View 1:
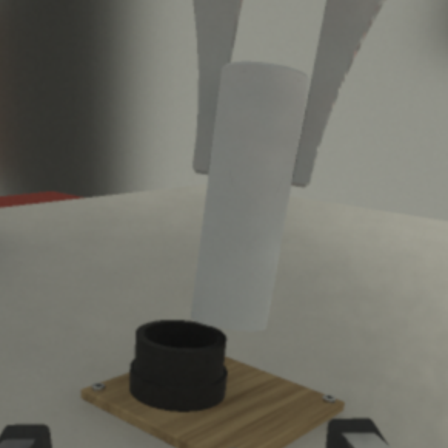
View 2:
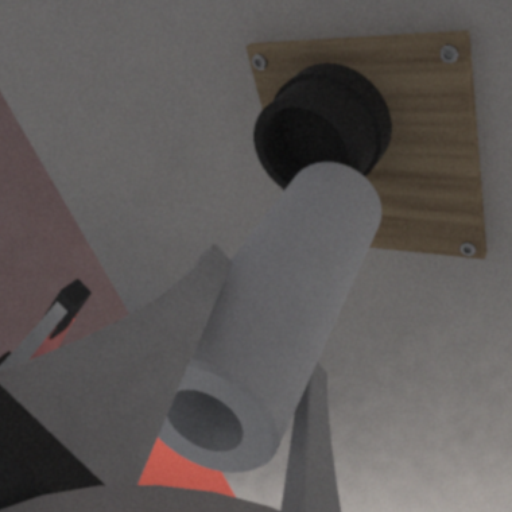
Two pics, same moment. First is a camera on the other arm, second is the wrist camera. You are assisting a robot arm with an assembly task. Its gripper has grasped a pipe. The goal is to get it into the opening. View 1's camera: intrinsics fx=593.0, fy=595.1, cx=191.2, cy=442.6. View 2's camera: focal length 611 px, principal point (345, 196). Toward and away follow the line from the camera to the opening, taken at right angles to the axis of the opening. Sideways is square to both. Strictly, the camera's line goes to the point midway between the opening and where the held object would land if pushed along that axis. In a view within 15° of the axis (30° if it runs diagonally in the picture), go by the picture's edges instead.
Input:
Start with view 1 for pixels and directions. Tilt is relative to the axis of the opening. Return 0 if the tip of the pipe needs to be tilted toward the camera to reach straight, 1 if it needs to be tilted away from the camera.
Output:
1

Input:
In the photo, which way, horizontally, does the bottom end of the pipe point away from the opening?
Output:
Left

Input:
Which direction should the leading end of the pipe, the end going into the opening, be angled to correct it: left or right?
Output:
right

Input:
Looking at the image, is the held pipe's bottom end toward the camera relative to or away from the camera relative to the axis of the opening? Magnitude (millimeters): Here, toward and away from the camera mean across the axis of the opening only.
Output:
toward, 0.8 mm
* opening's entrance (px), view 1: (181, 334)
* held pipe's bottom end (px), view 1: (228, 322)
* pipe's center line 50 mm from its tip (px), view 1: (247, 192)
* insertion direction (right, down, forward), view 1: [-0.07, 0.86, 0.50]
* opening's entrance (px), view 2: (304, 152)
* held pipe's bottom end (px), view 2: (334, 206)
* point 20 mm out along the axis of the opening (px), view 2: (275, 182)
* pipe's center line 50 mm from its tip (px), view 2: (277, 300)
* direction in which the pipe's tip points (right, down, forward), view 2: [0.28, -0.47, 0.84]
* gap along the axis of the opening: 7.6 mm
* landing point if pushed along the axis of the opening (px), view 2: (343, 194)
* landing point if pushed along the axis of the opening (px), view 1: (226, 339)
